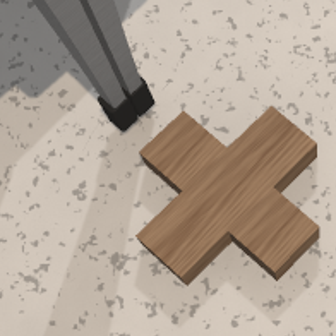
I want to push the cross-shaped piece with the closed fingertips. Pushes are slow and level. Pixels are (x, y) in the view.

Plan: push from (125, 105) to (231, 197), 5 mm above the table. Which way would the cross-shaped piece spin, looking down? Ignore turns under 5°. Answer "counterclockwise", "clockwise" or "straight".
straight
